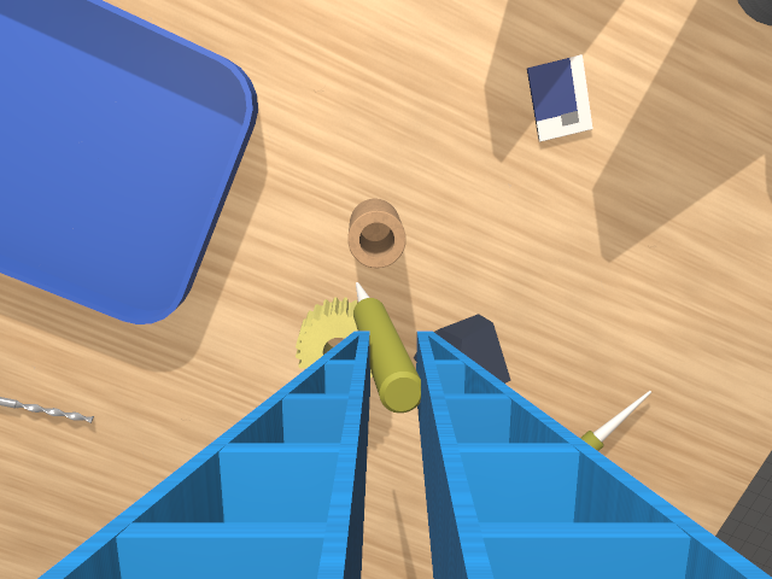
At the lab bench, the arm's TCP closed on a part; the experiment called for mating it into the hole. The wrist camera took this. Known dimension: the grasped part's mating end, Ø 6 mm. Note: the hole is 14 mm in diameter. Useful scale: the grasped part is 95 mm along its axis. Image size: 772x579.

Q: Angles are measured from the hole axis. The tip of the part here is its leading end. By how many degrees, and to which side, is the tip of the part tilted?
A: 6.4° to the left

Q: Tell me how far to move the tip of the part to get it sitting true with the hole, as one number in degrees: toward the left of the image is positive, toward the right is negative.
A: -6.4°

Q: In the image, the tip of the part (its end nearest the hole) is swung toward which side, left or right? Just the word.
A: left

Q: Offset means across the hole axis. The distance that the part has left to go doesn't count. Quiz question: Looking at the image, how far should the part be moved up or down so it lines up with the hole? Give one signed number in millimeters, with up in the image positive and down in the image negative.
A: +12 mm

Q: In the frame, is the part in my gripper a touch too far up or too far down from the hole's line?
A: down

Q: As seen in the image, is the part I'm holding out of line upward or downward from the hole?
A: downward

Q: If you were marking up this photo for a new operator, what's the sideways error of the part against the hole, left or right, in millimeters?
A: Left, 8 mm

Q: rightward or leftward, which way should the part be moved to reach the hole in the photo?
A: rightward
